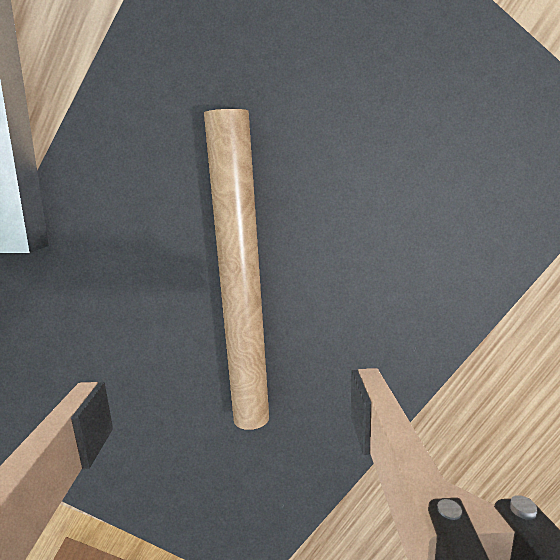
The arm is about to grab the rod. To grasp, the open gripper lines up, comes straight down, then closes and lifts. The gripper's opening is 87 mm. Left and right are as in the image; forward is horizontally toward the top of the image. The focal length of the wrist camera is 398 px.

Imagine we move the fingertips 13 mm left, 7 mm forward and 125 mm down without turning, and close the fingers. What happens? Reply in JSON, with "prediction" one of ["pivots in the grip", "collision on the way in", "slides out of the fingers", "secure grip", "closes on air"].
{"prediction": "secure grip"}
